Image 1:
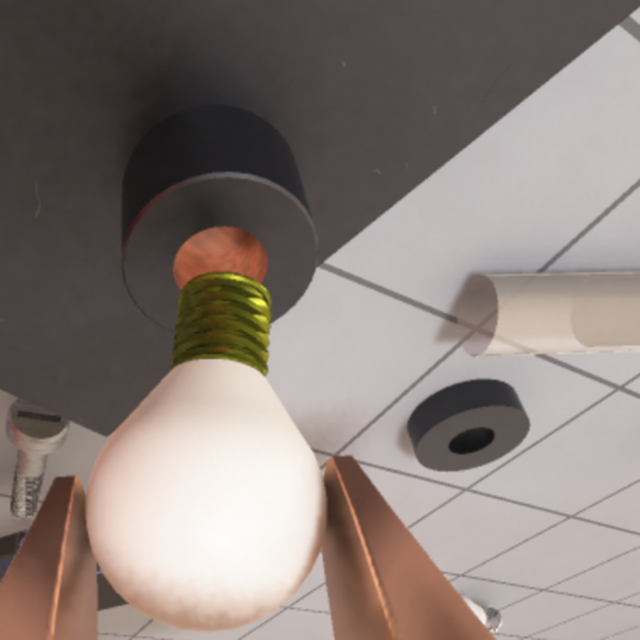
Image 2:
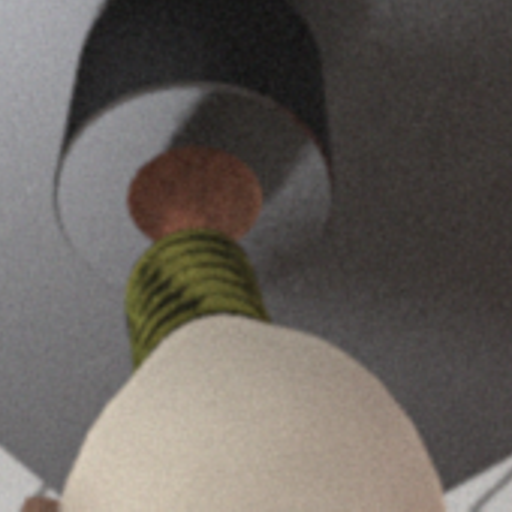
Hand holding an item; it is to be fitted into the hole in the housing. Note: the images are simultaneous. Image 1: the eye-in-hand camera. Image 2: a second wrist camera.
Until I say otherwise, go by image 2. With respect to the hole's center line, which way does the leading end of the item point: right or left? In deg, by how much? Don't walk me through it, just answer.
Left, 11°
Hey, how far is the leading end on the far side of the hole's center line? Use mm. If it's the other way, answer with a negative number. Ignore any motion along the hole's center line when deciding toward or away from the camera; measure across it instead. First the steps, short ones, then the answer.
Image 2: leading end at (189, 287), hole at (194, 200)
Image 1: leading end at (225, 298), hole at (220, 268)
Let g be the gap along the axis, d the offset away from image 2's camera, and s the offset to the right in image 2
s ≈ -0.1 mm
In image 2 it looks 6.8 mm out along the axis: 0.72 g + 0.7 d = 6.8
In image 1 it looks 3.6 mm out along the axis: 0.62 g - 0.79 d - 0.03 s = 3.6
Solving: g = 7.9 mm, d = 1.6 mm
=> 1.6
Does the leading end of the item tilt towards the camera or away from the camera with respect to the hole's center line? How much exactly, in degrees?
Away, 14°
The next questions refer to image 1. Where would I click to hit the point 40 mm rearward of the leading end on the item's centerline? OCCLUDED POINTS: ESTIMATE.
(195, 625)
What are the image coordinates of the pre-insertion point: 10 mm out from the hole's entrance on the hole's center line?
(227, 319)
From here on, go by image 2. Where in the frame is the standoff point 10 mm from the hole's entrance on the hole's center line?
(190, 294)
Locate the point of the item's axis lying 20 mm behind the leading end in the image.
(231, 472)
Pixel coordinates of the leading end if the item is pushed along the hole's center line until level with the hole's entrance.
(192, 214)
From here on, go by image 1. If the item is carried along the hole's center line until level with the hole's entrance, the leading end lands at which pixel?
(220, 258)
